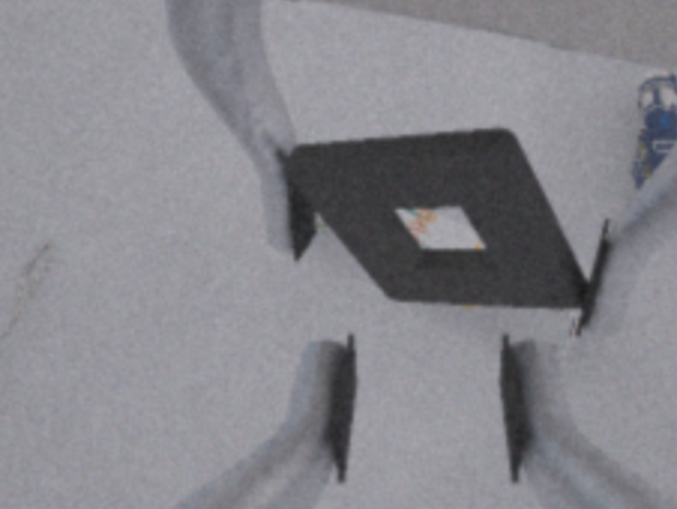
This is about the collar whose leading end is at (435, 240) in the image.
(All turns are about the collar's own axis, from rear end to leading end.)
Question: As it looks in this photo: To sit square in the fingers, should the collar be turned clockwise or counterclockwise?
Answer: Clockwise

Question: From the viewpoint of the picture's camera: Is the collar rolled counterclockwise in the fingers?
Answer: Yes
